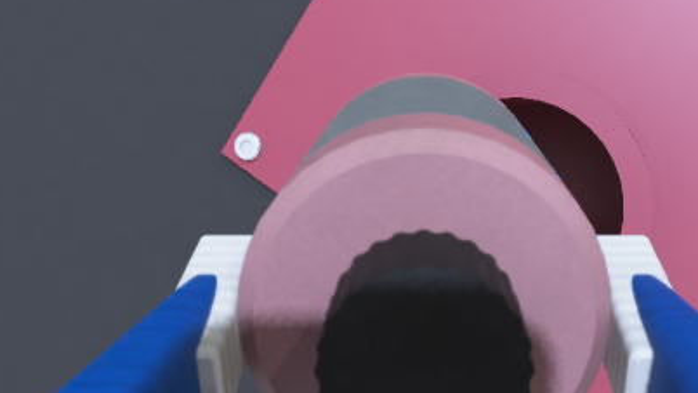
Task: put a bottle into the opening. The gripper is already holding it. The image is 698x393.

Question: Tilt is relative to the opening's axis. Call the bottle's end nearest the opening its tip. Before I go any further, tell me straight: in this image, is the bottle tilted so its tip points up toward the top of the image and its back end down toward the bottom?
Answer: Yes
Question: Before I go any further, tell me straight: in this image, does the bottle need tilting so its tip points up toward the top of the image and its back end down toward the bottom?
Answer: No
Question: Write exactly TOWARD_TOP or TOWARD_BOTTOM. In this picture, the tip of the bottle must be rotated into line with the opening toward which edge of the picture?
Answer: TOWARD_BOTTOM
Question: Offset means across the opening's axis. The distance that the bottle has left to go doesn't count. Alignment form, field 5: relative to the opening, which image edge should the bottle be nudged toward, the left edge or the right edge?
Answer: Right edge
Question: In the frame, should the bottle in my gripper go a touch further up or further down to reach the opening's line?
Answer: down
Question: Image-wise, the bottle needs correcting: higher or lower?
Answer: Lower
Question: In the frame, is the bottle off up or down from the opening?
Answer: up
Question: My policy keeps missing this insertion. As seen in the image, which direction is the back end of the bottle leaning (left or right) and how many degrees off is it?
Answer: Right, 13 degrees
